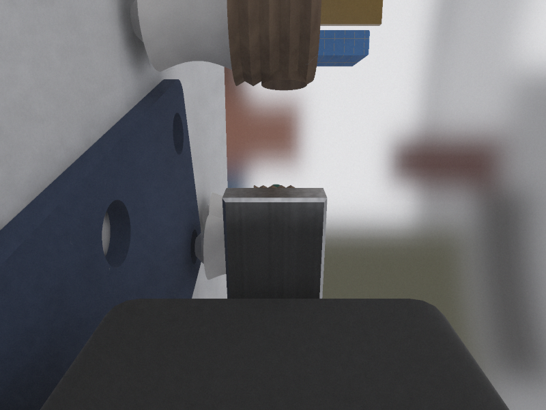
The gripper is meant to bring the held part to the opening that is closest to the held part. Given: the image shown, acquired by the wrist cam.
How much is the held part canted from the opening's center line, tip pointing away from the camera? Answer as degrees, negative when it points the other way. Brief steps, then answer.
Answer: If it were straight, the held part would be seen about 78° from end-on
It's seen about 78° from end-on
Its rear end leans 78 - 78 = 0°
So: 0

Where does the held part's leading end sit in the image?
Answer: x=196, y=246

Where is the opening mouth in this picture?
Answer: x=194, y=246

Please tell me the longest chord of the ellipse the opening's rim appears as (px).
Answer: 35 px

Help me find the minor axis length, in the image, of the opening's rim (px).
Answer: 7 px

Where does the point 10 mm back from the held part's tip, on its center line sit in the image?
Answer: x=218, y=246

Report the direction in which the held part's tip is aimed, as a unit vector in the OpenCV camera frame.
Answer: [-1.00, 0.00, 0.00]

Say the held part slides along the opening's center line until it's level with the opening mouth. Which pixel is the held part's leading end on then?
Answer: x=193, y=246
